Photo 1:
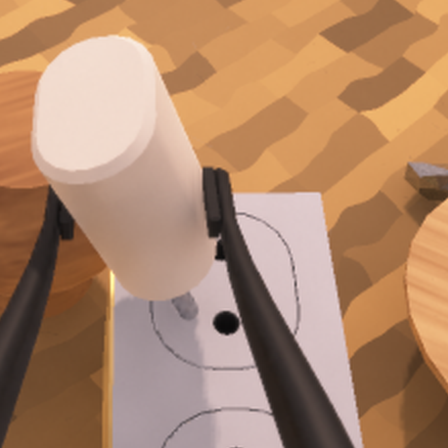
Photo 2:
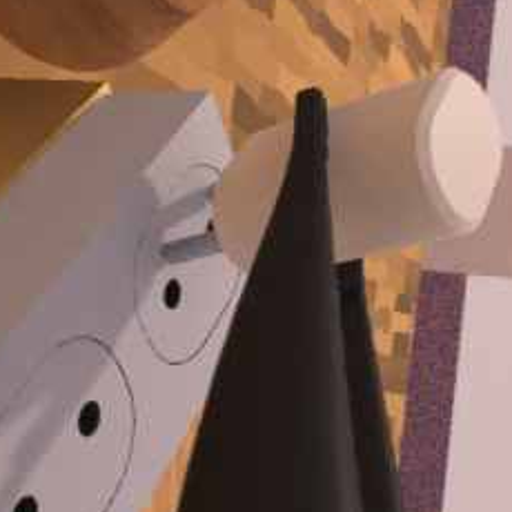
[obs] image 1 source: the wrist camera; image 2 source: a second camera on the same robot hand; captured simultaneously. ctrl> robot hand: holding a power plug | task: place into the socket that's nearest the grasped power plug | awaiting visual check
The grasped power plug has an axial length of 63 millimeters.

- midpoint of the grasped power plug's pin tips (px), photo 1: [188, 274]
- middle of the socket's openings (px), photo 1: [223, 285]
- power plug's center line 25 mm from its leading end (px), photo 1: [155, 217]
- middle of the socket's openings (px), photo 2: [193, 262]
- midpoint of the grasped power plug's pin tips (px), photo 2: [190, 223]
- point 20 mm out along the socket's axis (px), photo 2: [283, 265]
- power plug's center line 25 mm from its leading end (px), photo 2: [288, 195]
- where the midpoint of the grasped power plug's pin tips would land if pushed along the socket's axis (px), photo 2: [186, 223]
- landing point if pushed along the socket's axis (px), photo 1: [187, 276]
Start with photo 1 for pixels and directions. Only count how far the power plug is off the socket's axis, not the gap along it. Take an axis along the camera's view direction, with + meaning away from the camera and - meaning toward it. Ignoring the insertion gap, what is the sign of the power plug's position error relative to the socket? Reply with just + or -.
+
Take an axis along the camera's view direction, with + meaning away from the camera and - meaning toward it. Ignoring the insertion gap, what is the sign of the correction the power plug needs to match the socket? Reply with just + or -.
-
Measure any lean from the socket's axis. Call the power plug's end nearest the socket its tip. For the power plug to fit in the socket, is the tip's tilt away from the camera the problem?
Yes
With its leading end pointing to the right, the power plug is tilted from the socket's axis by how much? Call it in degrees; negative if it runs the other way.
17
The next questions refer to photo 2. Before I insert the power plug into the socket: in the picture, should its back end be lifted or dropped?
Dropped
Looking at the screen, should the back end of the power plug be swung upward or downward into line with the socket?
downward
